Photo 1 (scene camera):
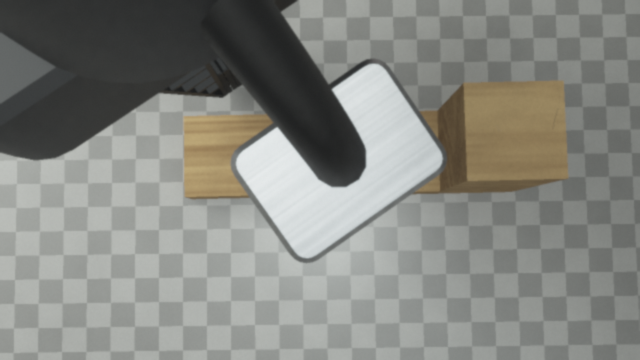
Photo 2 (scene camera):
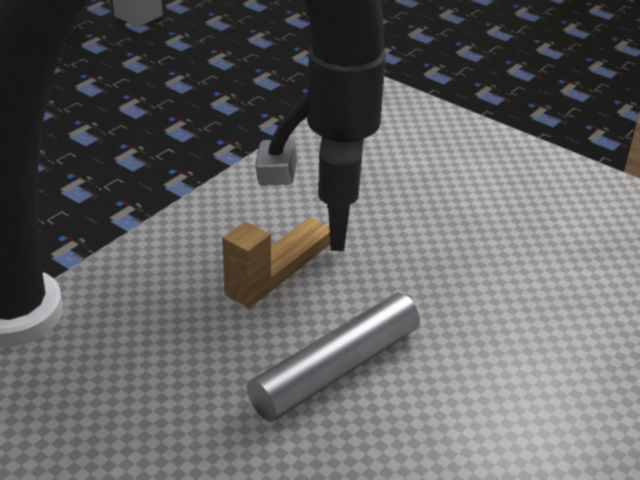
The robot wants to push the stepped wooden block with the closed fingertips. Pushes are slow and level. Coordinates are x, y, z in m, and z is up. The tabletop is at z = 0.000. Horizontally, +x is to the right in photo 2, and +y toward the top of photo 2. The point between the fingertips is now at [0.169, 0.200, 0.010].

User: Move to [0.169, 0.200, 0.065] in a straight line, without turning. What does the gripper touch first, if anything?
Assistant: Nothing
